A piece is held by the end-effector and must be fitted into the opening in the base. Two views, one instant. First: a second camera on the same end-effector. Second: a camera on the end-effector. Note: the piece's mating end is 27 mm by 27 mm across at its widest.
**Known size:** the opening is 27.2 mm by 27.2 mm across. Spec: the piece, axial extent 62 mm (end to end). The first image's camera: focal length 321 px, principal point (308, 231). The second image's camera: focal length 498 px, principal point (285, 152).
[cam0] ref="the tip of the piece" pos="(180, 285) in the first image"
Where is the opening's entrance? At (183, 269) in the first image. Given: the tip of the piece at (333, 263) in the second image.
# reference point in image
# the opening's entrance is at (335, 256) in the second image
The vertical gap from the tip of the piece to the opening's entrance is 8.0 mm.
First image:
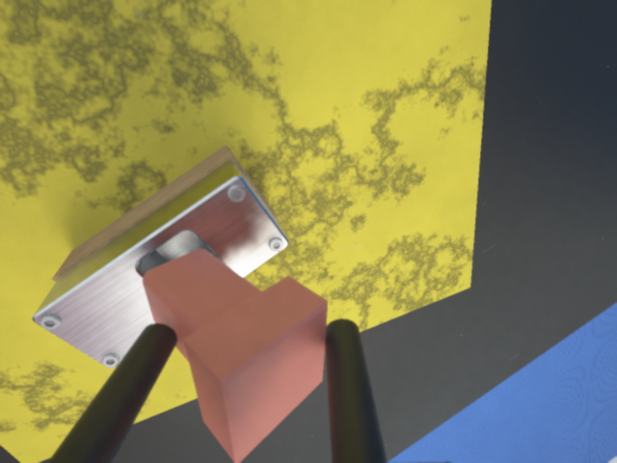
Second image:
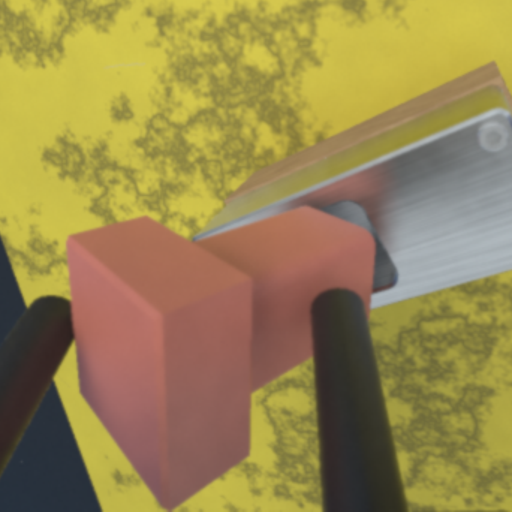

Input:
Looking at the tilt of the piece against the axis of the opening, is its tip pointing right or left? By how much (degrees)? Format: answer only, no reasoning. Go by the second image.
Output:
Right, 28°
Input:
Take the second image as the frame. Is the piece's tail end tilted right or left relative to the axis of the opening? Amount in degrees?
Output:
Left, 28°
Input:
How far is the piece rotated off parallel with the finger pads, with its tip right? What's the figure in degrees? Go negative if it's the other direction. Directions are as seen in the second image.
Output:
47
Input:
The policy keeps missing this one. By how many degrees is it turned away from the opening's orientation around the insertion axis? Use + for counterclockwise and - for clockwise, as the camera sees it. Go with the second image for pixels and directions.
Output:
-29°
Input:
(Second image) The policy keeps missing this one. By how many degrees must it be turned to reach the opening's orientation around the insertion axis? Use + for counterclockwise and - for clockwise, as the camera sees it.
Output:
29°
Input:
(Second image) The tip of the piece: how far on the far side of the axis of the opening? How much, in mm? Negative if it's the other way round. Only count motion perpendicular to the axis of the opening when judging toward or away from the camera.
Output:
-3.0
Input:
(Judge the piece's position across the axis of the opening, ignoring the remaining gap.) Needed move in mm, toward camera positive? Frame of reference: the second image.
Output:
-3.0 mm
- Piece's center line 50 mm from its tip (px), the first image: (259, 358)
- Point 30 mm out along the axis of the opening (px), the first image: (181, 313)
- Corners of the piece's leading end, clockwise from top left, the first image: (141, 273), (204, 246), (212, 294), (156, 324)
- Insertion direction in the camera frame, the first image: [-0.31, -0.41, 0.86]
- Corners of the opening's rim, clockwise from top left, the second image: (273, 230), (354, 198), (400, 282), (317, 307)
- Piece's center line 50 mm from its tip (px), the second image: (167, 337)
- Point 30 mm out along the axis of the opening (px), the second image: (305, 321)
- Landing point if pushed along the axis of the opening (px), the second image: (340, 248)
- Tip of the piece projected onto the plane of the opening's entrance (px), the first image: (181, 274)
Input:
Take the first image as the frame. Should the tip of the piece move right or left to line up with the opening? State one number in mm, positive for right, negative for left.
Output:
0.9
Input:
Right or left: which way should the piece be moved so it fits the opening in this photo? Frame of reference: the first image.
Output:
right
